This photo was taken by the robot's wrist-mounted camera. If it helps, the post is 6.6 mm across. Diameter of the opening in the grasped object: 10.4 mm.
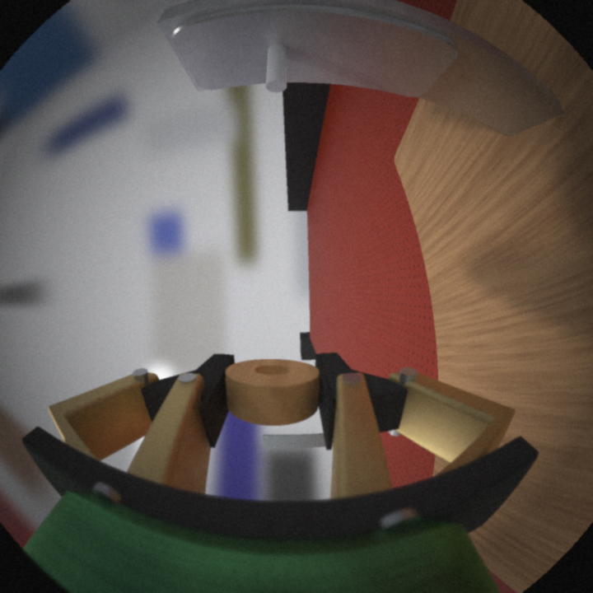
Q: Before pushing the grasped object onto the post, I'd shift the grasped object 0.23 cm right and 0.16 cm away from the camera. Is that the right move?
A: No. Swing the grasped object's tail end 3.3° right and 10.8° away from the camera, pivoting on its leading end. Then make that move, and guide it straight on.
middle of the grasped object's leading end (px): (272, 369)
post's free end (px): (276, 86)
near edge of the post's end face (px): (276, 80)
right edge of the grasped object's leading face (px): (319, 369)
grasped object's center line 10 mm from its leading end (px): (272, 400)
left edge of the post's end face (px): (265, 86)
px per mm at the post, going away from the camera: 1.9
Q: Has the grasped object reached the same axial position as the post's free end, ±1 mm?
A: no
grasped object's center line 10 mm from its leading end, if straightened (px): (274, 397)
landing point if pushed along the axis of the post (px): (269, 83)
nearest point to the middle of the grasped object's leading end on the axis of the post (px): (280, 367)
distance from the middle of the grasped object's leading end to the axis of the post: 0.28 cm
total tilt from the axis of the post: 11.3°
